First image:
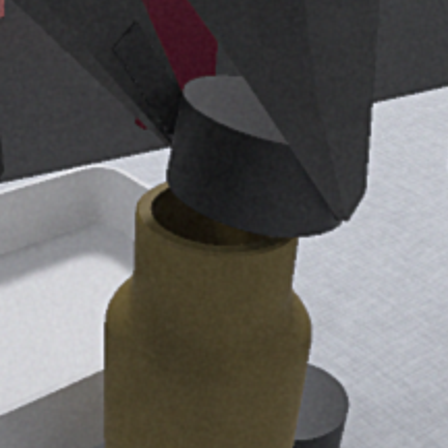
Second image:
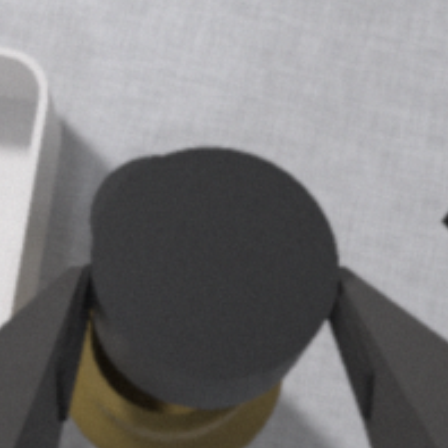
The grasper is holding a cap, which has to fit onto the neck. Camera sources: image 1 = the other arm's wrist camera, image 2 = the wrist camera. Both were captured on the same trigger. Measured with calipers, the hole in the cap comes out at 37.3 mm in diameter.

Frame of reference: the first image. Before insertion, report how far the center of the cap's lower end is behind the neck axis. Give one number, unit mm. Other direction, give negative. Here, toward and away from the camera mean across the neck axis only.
+0.5
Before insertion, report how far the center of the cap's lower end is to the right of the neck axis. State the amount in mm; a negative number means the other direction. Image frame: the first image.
+7.7
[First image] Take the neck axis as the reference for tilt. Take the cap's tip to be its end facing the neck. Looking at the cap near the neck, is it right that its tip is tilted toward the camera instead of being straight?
Yes
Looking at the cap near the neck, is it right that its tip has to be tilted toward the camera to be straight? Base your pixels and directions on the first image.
No
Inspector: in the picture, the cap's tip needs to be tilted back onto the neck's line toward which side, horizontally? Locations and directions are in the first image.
Right
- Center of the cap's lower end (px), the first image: (256, 192)
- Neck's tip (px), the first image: (218, 210)
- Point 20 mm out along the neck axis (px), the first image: (226, 126)
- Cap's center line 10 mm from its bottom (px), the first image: (266, 150)
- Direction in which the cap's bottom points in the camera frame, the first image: [-0.21, 0.93, 0.31]
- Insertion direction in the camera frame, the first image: [-0.08, 0.93, 0.36]
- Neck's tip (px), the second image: (171, 331)
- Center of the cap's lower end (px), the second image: (203, 298)
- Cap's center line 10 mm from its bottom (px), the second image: (209, 278)
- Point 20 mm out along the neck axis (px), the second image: (170, 308)
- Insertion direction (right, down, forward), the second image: [-0.03, 0.29, 0.96]
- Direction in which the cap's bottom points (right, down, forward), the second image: [-0.10, 0.41, 0.91]
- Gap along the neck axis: 5.0 mm
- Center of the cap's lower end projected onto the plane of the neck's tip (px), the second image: (202, 304)
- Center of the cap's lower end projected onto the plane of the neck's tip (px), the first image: (253, 212)
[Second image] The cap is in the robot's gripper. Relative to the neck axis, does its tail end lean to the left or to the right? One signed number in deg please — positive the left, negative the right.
-4.2
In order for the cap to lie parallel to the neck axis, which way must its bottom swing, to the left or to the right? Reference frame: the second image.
Right
